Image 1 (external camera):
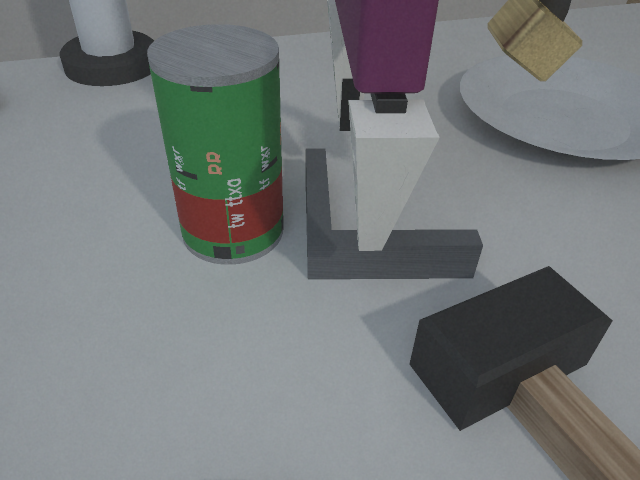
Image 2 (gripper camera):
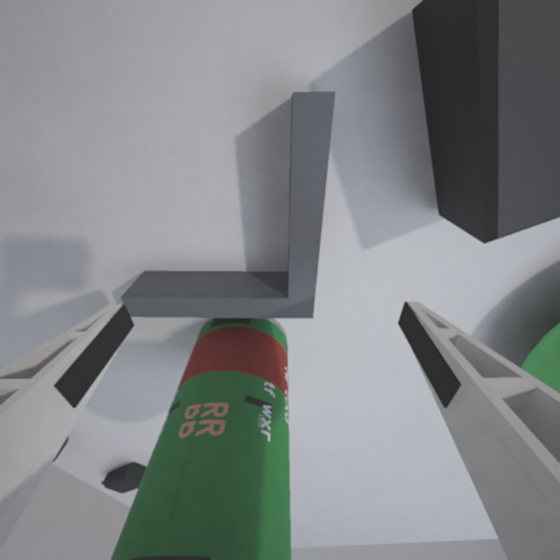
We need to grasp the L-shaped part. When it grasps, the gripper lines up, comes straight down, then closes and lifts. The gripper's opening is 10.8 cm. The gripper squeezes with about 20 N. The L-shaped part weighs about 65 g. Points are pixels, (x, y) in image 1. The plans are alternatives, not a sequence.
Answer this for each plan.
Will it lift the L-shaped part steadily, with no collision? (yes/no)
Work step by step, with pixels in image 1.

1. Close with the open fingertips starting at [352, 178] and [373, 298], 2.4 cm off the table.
Way in: clear.
The fingers overlap it by 0.3 cm from their tips.
Width at the pads: 1.3 cm
Once gripped, the pads press on it head-on.
Weight: about 65 g
Center of mass: [354, 228], 2.5 cm horizontally from the middle of where it's gripped
The pads can hold that.
Answer: yes

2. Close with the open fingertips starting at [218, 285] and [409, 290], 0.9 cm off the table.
Way in: clear.
Between the pads: nothing. They close 1.0 cm to the side of it.
Answer: no
